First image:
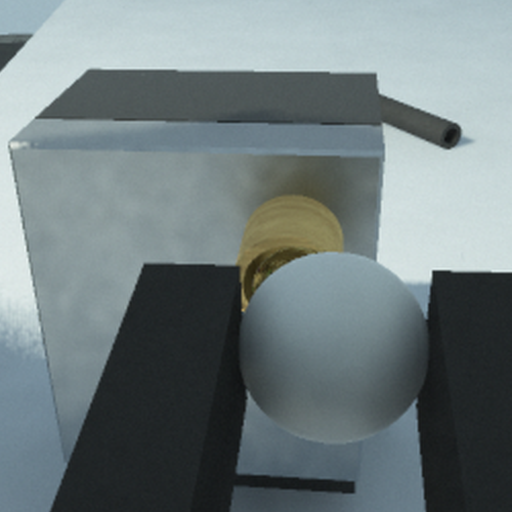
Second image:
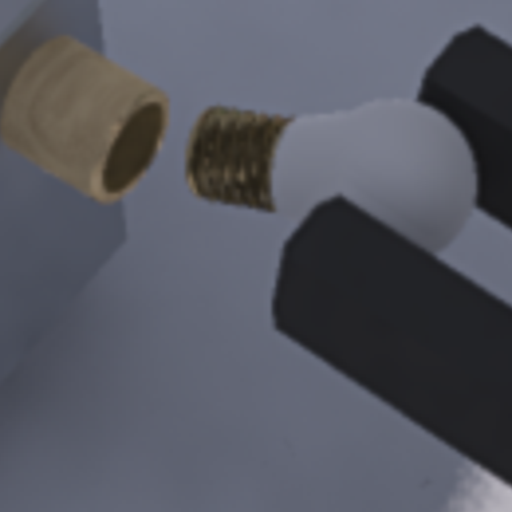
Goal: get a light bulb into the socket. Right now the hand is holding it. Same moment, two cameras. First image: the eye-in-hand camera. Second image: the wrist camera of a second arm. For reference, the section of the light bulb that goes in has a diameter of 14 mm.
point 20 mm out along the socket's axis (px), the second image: (243, 213)
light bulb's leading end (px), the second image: (206, 152)
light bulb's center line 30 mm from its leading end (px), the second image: (400, 185)
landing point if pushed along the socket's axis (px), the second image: (139, 113)
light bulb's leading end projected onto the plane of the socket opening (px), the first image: (299, 254)
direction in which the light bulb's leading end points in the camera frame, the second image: [-0.88, -0.22, 0.43]
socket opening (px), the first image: (286, 286)
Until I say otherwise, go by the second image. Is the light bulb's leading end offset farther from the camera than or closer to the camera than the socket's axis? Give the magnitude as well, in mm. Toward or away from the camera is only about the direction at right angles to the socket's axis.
closer, 5 mm
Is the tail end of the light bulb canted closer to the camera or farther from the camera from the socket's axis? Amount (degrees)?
closer, 8 degrees
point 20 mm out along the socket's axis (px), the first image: (277, 351)
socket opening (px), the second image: (133, 148)
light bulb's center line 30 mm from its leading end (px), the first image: (334, 350)
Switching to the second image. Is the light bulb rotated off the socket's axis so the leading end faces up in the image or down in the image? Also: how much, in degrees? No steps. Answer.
down, 18 degrees
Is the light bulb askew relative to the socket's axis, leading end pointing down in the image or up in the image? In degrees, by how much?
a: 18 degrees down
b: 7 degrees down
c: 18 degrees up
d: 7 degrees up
a
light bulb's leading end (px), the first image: (294, 289)
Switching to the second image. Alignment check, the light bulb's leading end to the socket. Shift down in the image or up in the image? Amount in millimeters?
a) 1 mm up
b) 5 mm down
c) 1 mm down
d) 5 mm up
b
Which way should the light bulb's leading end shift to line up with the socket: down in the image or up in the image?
down
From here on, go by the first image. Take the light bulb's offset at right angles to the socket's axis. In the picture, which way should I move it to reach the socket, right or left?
left
